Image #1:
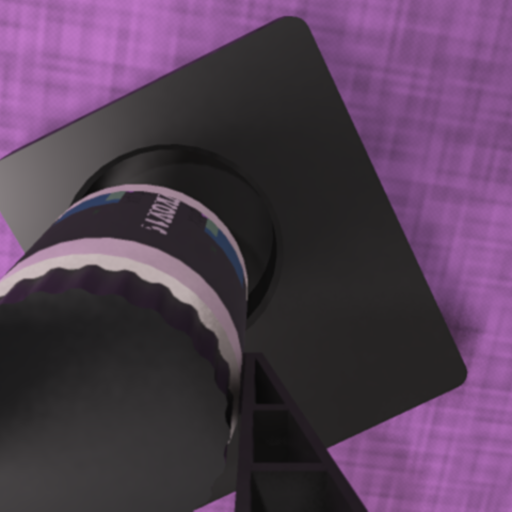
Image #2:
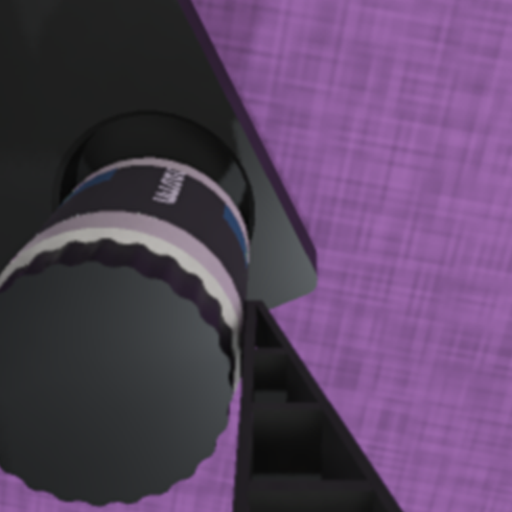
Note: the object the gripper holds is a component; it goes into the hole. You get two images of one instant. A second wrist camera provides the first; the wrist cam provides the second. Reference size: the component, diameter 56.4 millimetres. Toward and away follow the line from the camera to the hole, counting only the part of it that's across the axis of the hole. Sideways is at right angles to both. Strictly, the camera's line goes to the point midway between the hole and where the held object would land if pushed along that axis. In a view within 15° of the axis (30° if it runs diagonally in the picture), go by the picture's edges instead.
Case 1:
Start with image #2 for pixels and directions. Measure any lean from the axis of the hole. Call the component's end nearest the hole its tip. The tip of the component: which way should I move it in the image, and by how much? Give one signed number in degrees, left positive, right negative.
-2°
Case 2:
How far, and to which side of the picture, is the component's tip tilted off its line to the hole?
2° to the left
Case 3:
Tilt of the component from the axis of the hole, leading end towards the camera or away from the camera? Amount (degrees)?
3 degrees away
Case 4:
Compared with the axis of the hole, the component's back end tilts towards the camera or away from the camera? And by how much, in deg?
3 degrees towards
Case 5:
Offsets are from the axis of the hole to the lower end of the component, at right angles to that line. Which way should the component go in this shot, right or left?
It should go left.
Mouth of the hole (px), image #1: (172, 254)
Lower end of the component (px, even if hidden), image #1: (142, 284)
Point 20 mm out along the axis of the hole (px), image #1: (168, 275)
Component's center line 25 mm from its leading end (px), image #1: (126, 323)
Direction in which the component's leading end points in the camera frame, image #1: [0.00, -0.25, 0.97]
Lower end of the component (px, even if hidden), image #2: (152, 250)
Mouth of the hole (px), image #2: (152, 211)
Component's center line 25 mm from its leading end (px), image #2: (137, 287)
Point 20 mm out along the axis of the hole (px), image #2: (138, 234)
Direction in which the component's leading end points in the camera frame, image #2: [0.00, -0.25, 0.97]
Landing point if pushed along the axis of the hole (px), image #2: (171, 214)
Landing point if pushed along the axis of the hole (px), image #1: (152, 251)
